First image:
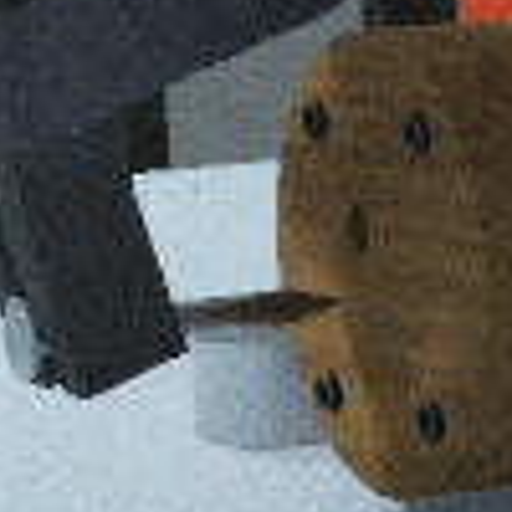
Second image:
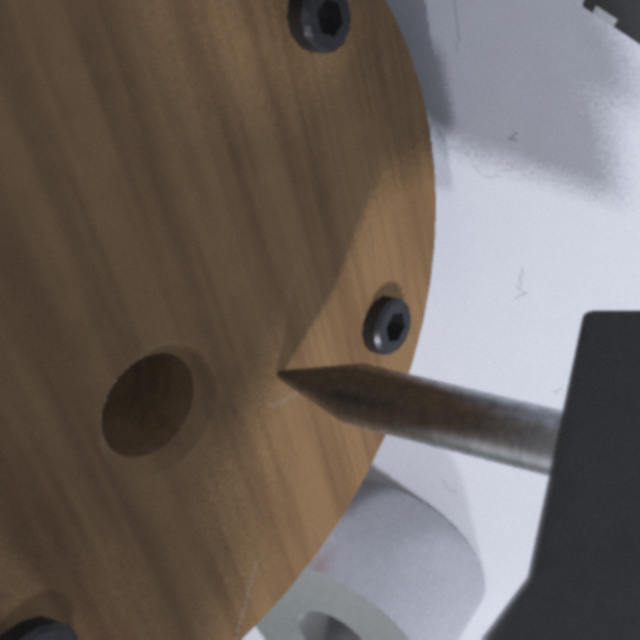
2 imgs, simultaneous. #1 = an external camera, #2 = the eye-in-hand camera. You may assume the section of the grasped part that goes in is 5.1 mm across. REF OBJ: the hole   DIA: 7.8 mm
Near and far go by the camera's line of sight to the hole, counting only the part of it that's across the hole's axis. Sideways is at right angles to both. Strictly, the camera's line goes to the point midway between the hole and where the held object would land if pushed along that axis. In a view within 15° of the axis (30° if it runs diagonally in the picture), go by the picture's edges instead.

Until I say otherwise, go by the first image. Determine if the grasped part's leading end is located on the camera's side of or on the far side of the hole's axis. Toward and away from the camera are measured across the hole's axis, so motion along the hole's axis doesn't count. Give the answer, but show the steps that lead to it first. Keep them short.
The first image: tip at (340, 301), hole at (353, 230)
The second image: tip at (279, 374), hole at (162, 408)
Let g be the gap along the axis, d the offset away from the first image's camera, and s the offset downward in the first image
s ≈ 9.7 mm
In the first image it looks 2.9 mm out along the axis: 0.9 g + 0.43 d = 2.9
In the second image it looks -5.2 mm across the axis (down is positive): 0.5 d - 0.87 s = -5.2
Solving: g = 0.1 mm, d = 6.5 mm
Answer: Far side
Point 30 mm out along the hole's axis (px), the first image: (155, 251)
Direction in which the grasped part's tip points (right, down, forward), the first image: [0.87, -0.09, 0.48]
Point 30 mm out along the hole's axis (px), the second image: (528, 508)
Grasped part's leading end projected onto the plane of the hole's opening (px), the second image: (278, 374)
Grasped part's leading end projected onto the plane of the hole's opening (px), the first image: (341, 301)
